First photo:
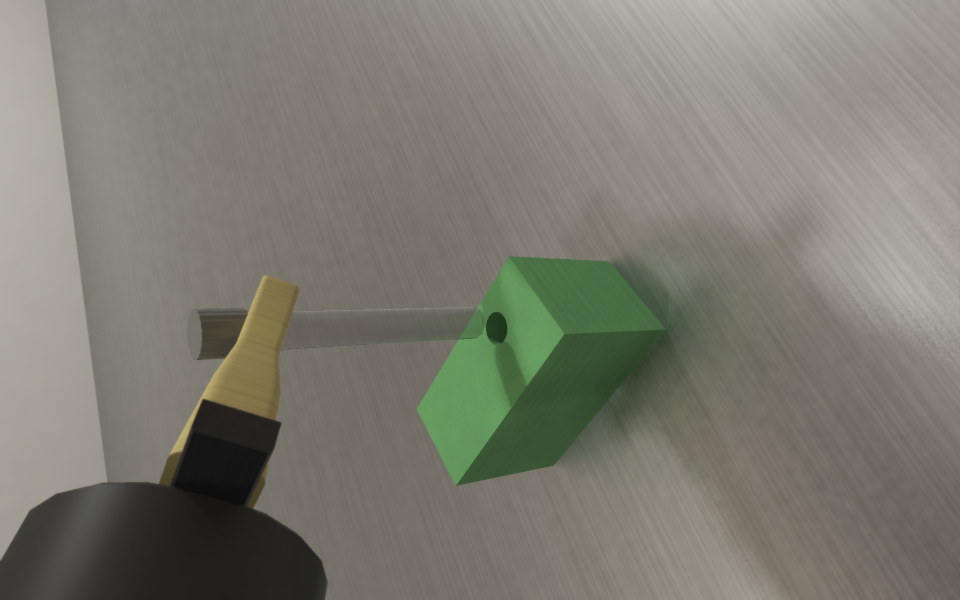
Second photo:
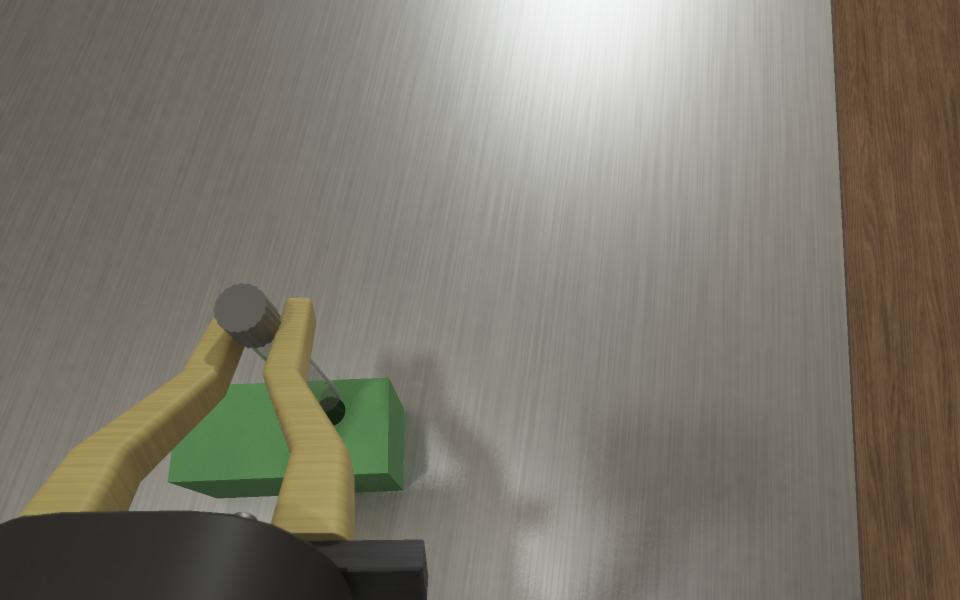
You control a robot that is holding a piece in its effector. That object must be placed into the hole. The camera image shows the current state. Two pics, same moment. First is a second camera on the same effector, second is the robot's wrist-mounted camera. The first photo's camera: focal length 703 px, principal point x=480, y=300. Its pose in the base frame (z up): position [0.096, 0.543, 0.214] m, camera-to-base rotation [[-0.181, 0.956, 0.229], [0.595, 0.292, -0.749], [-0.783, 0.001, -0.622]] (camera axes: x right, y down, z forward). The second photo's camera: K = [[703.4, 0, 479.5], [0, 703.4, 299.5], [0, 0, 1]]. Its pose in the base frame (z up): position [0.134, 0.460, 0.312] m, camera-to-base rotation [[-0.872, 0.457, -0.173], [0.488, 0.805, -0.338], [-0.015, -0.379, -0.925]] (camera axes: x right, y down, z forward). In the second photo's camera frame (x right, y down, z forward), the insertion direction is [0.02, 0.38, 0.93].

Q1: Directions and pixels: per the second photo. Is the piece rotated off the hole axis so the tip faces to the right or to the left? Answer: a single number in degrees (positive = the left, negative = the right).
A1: -1
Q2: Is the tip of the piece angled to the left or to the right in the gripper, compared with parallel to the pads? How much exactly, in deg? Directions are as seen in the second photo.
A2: 1 degree right
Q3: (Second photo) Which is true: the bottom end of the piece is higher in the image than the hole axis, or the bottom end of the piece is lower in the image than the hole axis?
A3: higher
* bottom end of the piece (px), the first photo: x=475, y=322
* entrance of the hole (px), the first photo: x=496, y=328
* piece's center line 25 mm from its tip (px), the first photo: x=407, y=325
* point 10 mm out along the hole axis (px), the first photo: x=471, y=329
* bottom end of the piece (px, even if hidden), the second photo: x=325, y=398
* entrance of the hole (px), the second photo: x=330, y=411
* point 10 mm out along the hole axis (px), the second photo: x=324, y=404
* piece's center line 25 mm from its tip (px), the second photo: x=306, y=378
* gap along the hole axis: 6 mm
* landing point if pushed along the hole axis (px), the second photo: x=329, y=403
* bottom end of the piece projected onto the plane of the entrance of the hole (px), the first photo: x=491, y=322
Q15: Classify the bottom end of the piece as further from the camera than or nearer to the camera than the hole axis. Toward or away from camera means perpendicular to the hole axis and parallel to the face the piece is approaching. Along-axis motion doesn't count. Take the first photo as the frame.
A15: further
